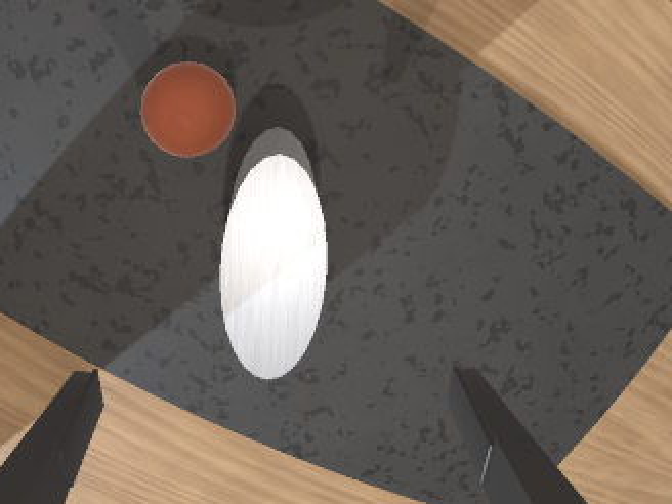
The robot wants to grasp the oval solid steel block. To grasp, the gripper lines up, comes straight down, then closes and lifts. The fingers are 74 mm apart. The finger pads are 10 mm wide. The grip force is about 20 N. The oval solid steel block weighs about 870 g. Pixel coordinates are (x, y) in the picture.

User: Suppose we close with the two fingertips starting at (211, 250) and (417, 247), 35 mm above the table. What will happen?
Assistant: It's held firmly, and lifts cleanly.
